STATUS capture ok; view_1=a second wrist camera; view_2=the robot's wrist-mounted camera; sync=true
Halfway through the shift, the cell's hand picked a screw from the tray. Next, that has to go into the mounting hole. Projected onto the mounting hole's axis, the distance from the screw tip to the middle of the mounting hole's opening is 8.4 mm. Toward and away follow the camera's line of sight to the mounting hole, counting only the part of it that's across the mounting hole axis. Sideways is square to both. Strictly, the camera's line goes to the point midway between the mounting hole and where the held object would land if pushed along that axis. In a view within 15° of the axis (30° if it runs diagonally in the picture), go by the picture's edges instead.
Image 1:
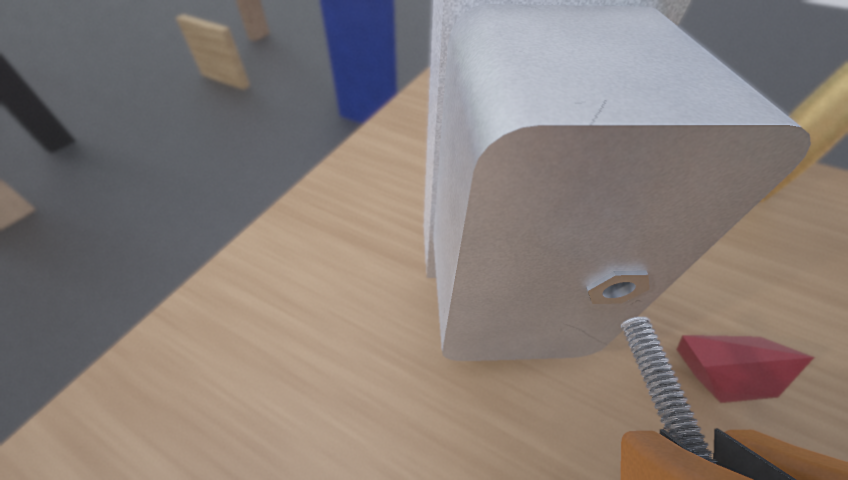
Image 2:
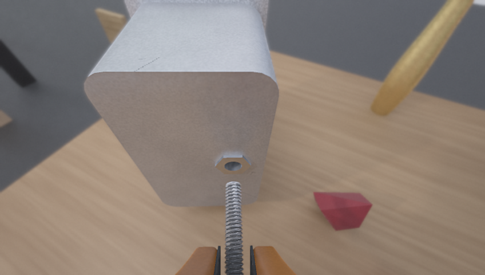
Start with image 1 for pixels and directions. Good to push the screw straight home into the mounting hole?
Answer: Yes. It's lined up and straight, so guide it straight in.
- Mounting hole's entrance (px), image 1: [618, 290]
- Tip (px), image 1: [634, 322]
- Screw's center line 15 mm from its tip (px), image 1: [667, 395]
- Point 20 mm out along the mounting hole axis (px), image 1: [658, 378]
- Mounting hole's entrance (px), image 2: [233, 166]
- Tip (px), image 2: [233, 184]
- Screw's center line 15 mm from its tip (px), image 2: [233, 226]
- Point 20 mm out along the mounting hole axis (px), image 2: [233, 216]
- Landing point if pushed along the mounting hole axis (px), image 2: [233, 165]
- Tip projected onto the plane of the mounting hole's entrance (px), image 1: [619, 289]
